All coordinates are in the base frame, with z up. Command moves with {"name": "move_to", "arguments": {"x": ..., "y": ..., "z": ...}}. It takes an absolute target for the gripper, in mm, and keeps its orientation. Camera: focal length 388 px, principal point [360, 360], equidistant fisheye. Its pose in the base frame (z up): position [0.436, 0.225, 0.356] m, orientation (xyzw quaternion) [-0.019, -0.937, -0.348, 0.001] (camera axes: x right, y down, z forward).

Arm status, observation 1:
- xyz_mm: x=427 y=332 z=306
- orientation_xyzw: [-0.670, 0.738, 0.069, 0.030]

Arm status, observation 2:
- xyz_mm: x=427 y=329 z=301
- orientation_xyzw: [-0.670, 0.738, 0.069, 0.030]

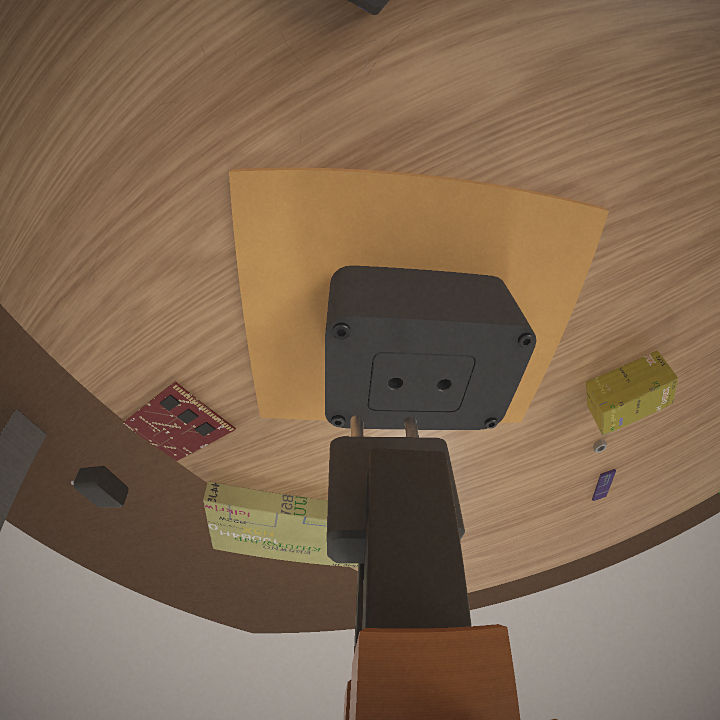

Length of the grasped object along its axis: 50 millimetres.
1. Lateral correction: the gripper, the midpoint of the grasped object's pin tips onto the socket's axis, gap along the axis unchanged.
{"name": "move_to", "arguments": {"x": 412, "y": 327, "z": 301}}
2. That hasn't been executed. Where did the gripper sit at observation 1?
x=427 y=332 z=306
